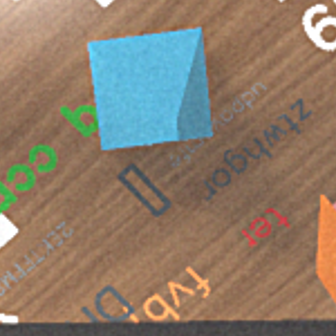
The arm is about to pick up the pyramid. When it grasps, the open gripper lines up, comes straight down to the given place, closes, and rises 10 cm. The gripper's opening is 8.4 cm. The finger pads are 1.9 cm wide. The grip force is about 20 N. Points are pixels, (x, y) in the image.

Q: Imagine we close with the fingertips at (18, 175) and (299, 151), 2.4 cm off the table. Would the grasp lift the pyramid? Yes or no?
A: Yes
